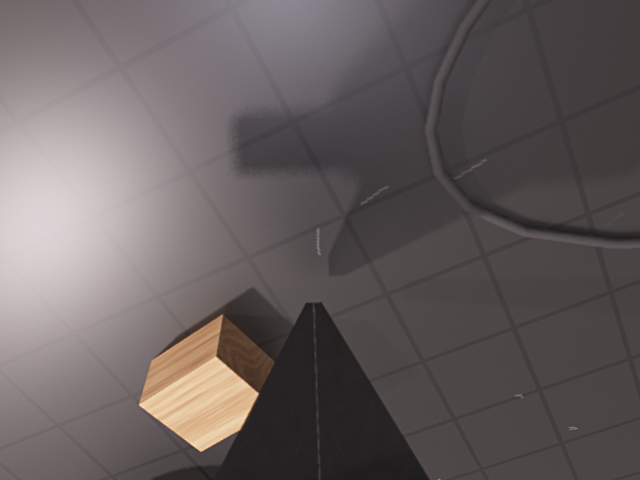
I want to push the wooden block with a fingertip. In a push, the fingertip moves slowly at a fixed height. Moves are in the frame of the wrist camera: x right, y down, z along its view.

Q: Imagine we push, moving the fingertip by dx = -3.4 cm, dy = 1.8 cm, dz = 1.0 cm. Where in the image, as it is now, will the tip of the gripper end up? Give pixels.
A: (205, 362)

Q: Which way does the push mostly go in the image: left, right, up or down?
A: left

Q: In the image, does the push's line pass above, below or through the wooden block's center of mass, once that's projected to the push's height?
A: Above it

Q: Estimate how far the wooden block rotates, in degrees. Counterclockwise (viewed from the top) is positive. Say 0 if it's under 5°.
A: 25

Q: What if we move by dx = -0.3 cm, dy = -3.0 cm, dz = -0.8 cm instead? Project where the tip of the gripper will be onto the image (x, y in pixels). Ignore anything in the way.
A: (304, 209)
